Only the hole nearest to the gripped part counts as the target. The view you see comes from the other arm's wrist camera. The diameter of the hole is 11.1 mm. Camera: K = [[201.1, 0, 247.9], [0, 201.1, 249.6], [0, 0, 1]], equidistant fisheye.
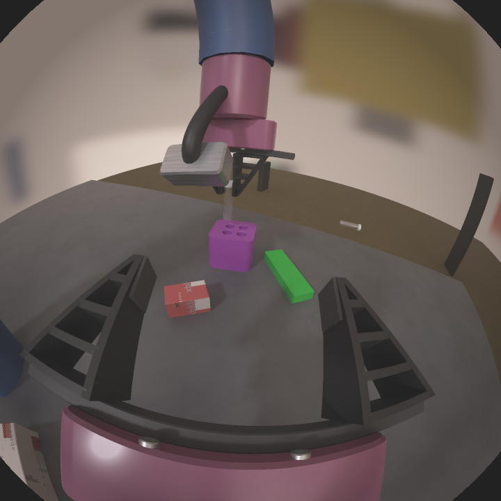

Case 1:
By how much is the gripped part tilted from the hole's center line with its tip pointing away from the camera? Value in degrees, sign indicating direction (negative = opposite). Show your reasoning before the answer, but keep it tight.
If it were straight, the gripped part would be seen about 65° from end-on
It's seen about 65° from end-on
Its top leans 65 - 65 = 0°
=> 0
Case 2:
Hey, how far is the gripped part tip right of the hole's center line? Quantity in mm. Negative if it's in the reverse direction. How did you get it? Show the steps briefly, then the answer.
Tip at (228, 218), hole at (230, 225)
Gap along the axis ≈ 10.7 mm
Pushed straight in, it lands at (227, 226)
Its miss has a component of 2.2 px left
Scale that way ≈ 0.82 px/mm
Offset = 2.2 / 0.82 = 2.7 mm
=> -2.7
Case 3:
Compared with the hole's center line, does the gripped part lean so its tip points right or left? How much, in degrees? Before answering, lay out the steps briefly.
Tip at (228, 218)
30 mm back along its center line: (228, 194)
If it were straight, that would be at (228, 194)
The difference has a component of 0.0 px right
At about 0.88 px/mm, that's 0.0 / 0.88 = 0.0 mm
Its top leans asin(0.0 / 30) = 0° that way
=> 0°
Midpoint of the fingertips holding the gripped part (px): (228, 193)
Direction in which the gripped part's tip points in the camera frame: [-0.07, 0.83, 0.55]
